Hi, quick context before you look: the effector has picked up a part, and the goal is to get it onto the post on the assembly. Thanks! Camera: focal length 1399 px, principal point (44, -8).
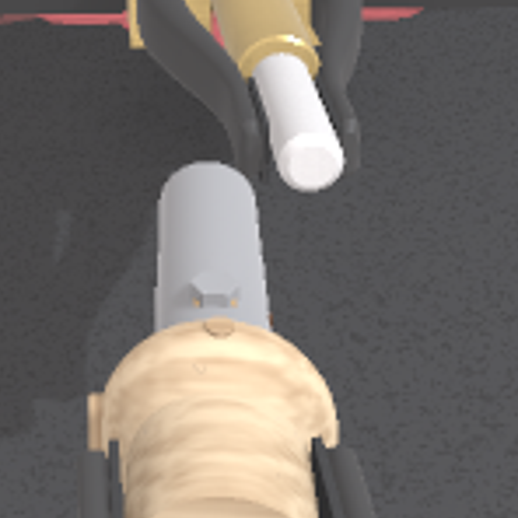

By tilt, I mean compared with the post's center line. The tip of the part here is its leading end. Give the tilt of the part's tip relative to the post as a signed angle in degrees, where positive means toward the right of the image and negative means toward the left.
+4°

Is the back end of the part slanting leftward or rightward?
It slants leftward.

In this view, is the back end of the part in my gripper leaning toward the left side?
Yes

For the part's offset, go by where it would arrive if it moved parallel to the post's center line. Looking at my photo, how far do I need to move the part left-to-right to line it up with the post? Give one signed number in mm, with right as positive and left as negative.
+17.4 mm

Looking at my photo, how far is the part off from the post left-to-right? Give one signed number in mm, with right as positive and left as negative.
-17.4 mm

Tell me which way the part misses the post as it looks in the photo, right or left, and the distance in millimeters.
Left, 17.4 millimeters

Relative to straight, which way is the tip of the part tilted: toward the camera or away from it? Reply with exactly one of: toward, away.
away

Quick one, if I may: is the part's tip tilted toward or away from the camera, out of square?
Away
